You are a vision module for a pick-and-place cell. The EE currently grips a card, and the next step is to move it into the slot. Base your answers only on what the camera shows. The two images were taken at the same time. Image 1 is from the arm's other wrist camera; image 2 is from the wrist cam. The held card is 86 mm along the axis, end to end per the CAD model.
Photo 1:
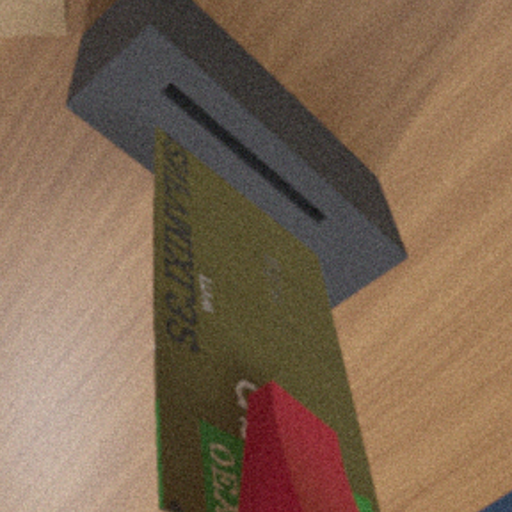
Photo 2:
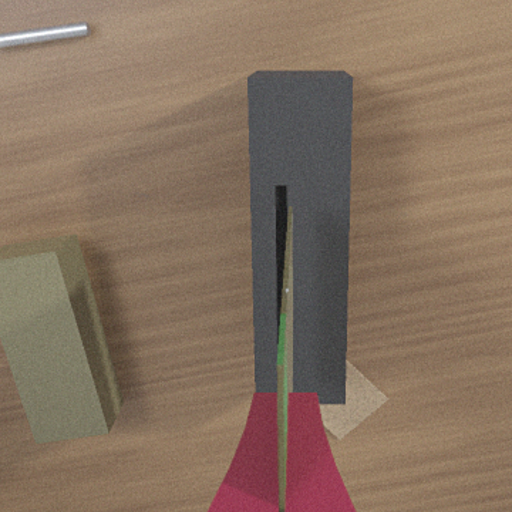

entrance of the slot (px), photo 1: (250, 158)
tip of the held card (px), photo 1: (242, 196)
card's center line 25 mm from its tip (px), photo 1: (253, 273)
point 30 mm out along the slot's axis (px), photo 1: (264, 242)
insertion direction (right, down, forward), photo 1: [-0.15, -0.65, 0.75]
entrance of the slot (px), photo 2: (281, 280)
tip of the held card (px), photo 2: (291, 301)
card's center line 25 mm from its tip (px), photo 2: (289, 342)
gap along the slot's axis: 12.9 mm
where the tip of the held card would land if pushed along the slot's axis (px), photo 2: (291, 284)
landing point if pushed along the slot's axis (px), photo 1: (238, 163)
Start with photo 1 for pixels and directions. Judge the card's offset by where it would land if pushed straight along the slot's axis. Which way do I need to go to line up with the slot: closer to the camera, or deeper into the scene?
Closer to the camera.
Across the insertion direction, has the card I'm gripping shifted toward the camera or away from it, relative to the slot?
It has shifted away from the camera.
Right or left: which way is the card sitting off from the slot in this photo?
left
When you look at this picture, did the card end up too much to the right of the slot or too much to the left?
left
